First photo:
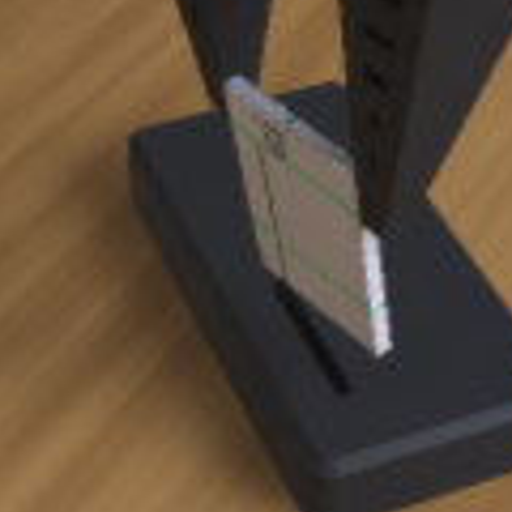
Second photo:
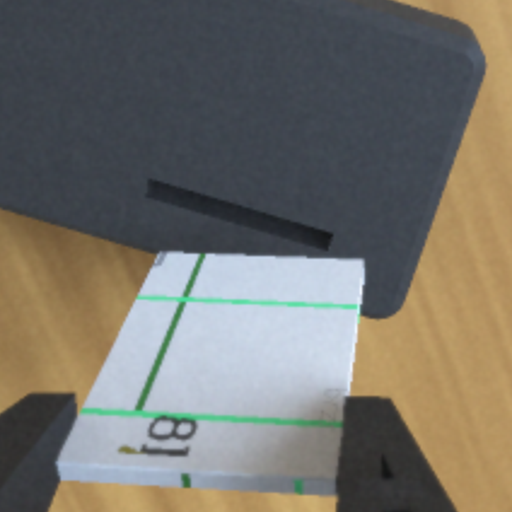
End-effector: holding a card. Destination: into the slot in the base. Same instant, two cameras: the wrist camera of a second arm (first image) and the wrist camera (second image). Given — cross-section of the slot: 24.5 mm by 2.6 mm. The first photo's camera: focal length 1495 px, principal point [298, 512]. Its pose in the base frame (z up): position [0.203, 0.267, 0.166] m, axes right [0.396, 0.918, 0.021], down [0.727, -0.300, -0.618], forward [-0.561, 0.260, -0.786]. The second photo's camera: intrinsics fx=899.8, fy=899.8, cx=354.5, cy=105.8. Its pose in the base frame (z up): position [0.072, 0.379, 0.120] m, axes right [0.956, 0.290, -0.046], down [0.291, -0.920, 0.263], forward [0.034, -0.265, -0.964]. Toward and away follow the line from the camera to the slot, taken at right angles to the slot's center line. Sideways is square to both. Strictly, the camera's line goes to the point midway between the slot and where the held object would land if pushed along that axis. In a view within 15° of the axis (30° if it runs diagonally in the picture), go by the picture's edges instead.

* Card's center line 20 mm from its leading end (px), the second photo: [224, 381]
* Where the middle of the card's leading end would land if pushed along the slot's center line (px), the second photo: [273, 227]
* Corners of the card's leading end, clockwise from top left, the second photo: [159, 251], [364, 259], [364, 274], [161, 265]
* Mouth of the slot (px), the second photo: [238, 215]
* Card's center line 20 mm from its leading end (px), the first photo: [306, 197]
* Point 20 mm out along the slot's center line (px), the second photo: [206, 286]
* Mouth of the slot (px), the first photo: [310, 335]
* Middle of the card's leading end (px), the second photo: [261, 262]
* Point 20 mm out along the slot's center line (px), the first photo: [314, 228]
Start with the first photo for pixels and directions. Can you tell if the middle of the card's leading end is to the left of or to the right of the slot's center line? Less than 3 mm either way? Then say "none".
none
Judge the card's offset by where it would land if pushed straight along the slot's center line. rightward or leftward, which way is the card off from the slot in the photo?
rightward
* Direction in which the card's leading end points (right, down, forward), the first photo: [0.13, 0.55, 0.83]
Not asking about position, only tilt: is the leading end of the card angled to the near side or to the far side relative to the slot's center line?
Far side
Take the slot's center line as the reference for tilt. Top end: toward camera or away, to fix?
away
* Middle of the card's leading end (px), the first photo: [324, 304]
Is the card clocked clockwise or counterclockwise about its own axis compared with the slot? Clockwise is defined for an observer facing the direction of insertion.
Counterclockwise
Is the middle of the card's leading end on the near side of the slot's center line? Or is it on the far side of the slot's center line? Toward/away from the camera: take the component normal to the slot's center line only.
Near side
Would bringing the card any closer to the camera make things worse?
Yes
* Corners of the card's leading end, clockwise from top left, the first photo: [262, 264], [274, 255], [390, 347], [378, 356]
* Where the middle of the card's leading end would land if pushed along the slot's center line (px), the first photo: [322, 358]
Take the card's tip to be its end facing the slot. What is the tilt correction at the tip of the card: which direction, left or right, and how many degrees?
Left, 8°
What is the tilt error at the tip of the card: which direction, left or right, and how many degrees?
Right, 8°
